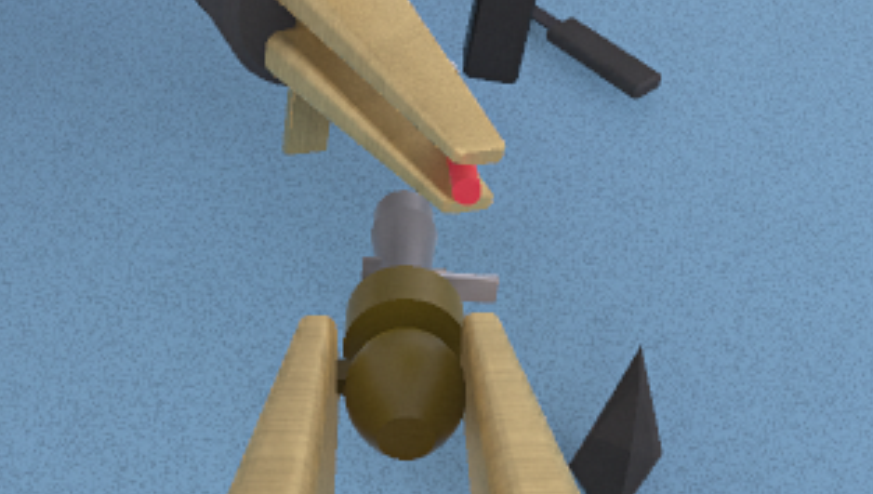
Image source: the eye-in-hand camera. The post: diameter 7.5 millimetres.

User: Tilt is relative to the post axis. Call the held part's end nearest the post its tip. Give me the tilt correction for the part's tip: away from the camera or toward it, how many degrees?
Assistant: Away from the camera, 3°

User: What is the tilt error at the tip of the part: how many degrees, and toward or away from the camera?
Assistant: 3° toward the camera

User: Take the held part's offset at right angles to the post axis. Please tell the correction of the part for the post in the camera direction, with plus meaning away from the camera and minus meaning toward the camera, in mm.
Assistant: +19.9 mm

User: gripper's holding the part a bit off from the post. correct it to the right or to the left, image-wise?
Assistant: to the right

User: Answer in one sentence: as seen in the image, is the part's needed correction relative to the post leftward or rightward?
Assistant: Its needed correction is rightward.
